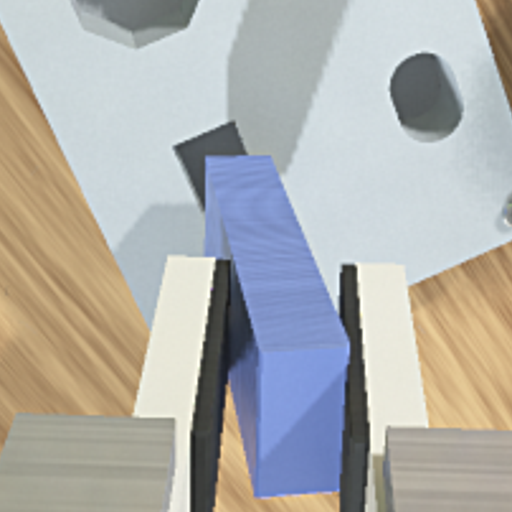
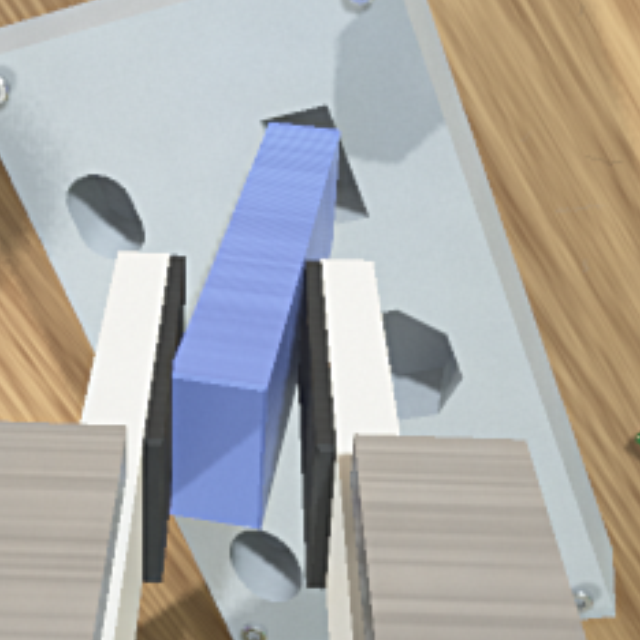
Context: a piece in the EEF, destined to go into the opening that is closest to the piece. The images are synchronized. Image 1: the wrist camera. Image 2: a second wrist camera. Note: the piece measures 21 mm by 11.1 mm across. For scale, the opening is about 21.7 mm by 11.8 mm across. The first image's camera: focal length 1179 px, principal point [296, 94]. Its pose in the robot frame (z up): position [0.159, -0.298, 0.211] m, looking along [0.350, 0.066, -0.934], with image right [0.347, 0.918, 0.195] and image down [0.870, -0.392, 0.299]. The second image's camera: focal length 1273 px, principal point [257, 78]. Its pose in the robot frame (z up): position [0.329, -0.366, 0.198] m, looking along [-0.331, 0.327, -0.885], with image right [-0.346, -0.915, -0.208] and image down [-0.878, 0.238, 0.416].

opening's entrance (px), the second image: [315, 169]
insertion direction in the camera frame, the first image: [-0.19, -0.30, 0.93]

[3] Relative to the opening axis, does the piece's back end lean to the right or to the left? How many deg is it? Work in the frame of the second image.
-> right, 1.2°
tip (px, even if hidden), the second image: [302, 183]
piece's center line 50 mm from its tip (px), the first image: [283, 363]
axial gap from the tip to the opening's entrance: 8.1 mm
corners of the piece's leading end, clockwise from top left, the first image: [207, 158], [267, 156], [264, 263], [206, 266]

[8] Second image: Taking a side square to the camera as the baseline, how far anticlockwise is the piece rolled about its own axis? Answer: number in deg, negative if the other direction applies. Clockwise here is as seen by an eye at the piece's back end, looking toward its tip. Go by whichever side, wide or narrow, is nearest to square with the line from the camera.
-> 12.6
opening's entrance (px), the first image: [225, 185]
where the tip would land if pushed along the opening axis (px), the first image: [230, 194]
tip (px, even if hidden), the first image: [236, 212]

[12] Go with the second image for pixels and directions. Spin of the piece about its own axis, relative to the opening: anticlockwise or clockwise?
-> clockwise
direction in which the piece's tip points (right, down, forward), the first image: [-0.17, -0.31, 0.94]
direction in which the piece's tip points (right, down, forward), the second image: [0.19, -0.41, 0.89]

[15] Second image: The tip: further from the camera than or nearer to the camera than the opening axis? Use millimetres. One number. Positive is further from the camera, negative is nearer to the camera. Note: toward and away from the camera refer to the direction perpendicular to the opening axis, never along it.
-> -1.5

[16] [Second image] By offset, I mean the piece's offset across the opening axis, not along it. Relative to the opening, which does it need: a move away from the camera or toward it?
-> away
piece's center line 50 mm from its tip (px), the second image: [240, 378]

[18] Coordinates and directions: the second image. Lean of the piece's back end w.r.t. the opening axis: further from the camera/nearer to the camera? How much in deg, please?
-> nearer, 0.8°
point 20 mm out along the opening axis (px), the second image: [293, 232]
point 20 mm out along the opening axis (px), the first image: [242, 231]
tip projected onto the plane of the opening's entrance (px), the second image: [310, 159]

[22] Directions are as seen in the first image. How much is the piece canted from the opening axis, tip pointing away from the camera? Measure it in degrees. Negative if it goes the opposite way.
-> 0.0
